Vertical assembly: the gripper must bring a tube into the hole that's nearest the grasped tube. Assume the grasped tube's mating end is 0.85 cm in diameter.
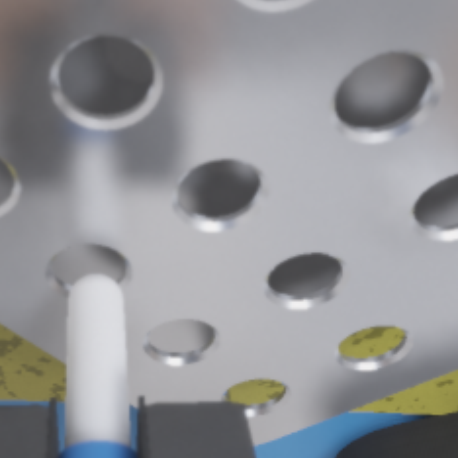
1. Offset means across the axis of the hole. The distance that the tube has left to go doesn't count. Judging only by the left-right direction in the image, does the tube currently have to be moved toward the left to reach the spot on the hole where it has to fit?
Yes
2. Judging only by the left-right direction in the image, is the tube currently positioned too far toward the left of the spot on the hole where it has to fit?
No
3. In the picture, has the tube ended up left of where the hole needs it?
No
